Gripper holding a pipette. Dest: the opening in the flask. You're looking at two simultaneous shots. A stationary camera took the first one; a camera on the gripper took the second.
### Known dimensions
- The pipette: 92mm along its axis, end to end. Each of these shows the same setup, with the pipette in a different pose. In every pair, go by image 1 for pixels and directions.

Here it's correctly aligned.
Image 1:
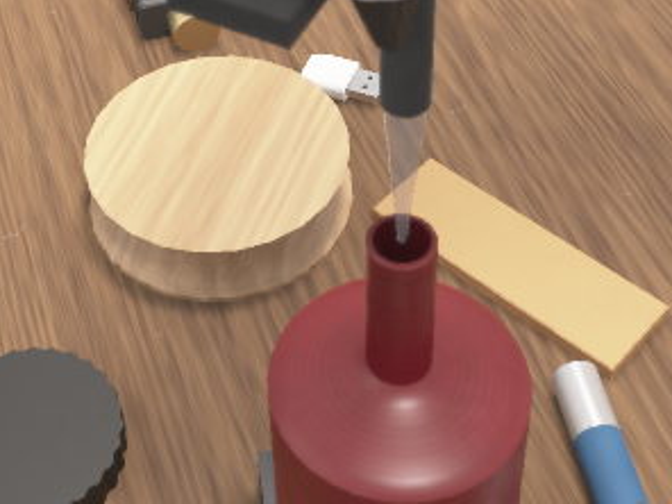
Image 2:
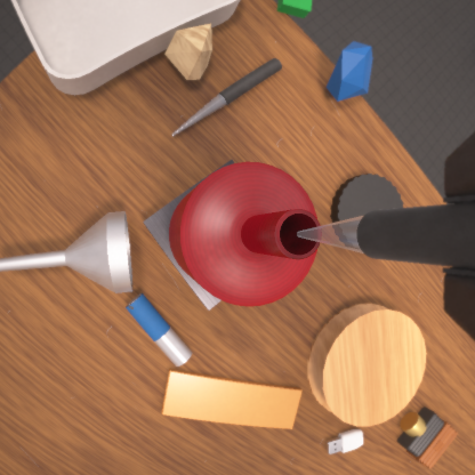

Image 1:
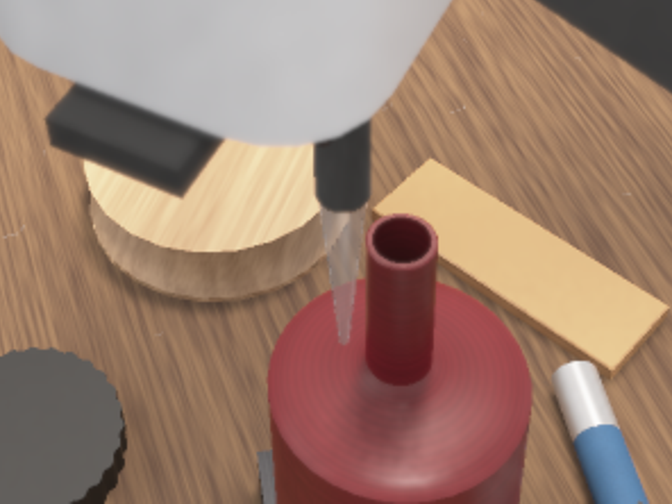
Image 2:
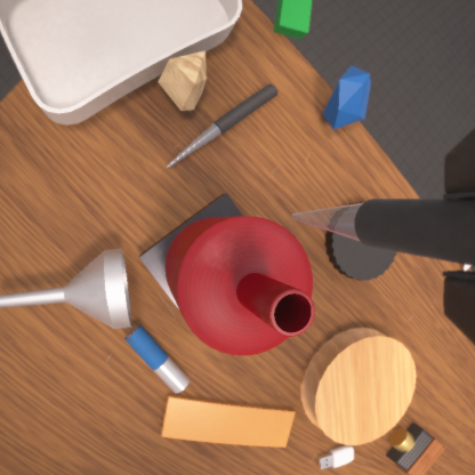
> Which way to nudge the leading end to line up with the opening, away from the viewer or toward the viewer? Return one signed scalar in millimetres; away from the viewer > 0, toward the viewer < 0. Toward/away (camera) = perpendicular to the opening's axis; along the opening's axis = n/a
28.1
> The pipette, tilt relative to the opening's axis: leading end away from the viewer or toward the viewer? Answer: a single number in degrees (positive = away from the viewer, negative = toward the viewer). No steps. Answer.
-2.4
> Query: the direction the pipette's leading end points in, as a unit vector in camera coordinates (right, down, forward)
[0.05, 0.80, 0.60]
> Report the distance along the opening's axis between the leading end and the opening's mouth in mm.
2.7 mm

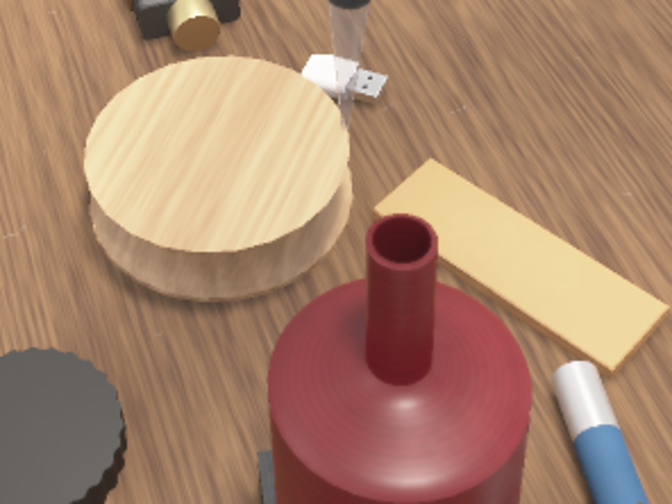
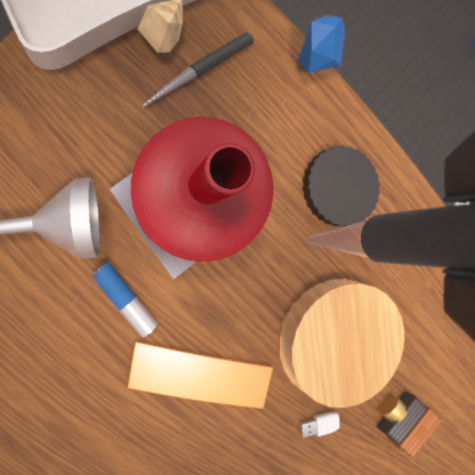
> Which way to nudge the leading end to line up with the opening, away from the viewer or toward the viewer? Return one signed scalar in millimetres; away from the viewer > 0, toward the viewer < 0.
-29.4
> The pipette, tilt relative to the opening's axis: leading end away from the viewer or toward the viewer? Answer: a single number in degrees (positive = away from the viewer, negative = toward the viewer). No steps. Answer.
2.3
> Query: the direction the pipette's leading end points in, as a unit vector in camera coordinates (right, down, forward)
[0.03, 0.74, 0.67]
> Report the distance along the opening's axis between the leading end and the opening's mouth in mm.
3.6 mm

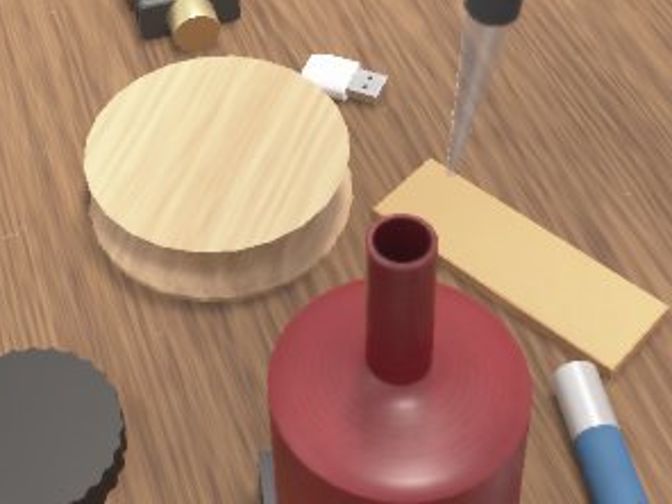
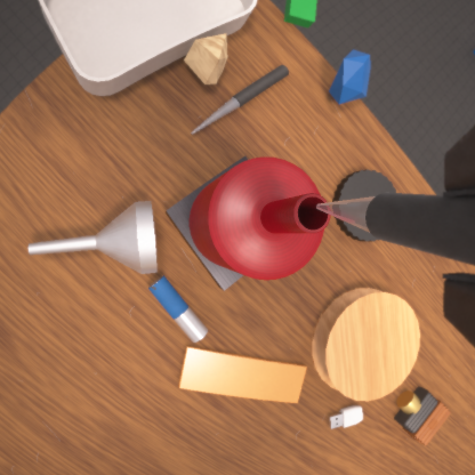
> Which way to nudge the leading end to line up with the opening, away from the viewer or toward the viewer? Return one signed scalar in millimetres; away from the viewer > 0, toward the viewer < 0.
4.3
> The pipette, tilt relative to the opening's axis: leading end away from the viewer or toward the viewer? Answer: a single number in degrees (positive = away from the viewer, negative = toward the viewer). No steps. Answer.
-3.8
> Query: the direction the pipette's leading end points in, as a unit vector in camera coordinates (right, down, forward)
[-0.08, 0.80, 0.60]
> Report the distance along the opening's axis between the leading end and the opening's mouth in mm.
26.5 mm

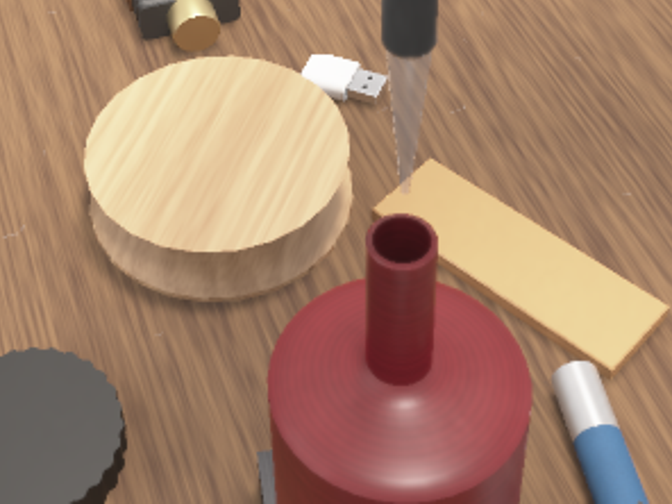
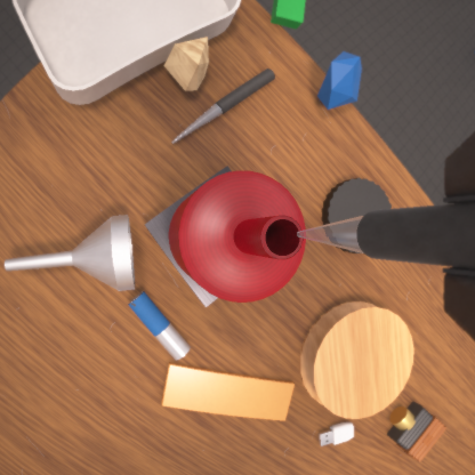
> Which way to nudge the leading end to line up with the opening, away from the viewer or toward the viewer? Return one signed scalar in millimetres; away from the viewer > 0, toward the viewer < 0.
1.4
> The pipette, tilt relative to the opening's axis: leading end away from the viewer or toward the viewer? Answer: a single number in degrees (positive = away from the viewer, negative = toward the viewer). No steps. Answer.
0.0
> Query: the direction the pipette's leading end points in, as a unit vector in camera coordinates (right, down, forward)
[0.06, 0.77, 0.63]
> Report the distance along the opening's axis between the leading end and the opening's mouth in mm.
17.2 mm

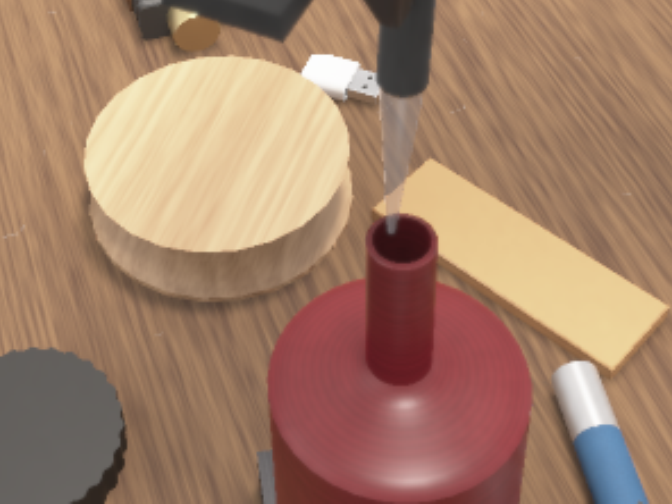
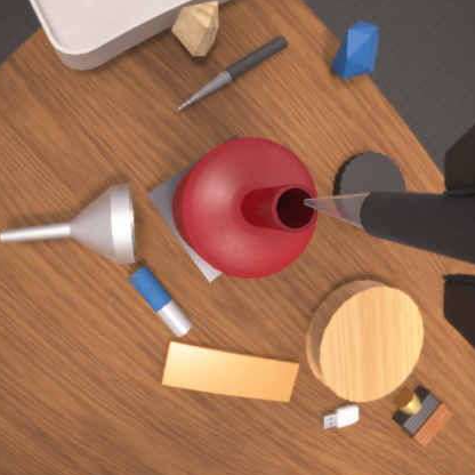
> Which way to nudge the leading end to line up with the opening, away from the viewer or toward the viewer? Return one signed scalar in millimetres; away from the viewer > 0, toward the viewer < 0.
1.2
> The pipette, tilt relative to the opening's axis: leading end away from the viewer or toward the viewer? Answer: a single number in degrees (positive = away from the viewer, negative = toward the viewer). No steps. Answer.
-3.1
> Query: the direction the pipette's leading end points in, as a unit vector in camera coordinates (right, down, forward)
[0.02, 0.80, 0.60]
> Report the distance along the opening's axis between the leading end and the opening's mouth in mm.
4.4 mm
